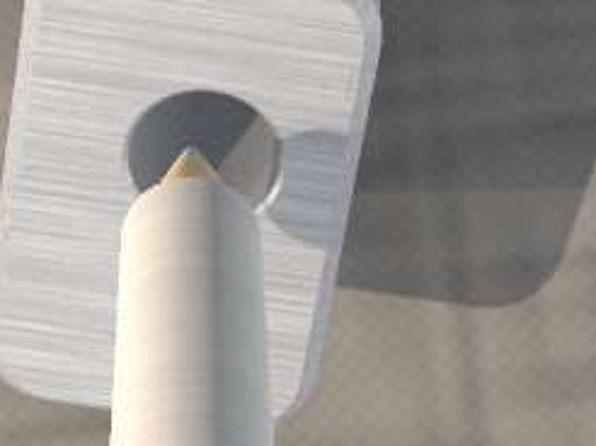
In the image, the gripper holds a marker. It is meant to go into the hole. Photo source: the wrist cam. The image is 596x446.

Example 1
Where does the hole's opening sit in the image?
(203, 161)
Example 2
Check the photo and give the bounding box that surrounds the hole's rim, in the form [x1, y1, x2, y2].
[127, 93, 280, 227]
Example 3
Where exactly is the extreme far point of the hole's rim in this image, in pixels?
(197, 227)
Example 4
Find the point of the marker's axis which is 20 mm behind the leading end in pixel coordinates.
(191, 261)
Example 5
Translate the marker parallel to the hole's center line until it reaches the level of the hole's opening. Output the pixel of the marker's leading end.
(191, 145)
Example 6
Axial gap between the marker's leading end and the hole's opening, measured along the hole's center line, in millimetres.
1.3 mm
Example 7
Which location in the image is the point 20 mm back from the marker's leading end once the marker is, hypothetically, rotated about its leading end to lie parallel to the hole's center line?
(179, 268)
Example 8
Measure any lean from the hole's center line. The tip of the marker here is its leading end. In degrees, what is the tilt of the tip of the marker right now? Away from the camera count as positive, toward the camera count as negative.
+2.2°
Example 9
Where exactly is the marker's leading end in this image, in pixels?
(191, 152)
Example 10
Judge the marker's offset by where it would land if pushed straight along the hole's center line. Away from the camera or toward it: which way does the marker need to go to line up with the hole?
away
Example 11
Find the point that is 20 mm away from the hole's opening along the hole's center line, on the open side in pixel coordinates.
(193, 277)
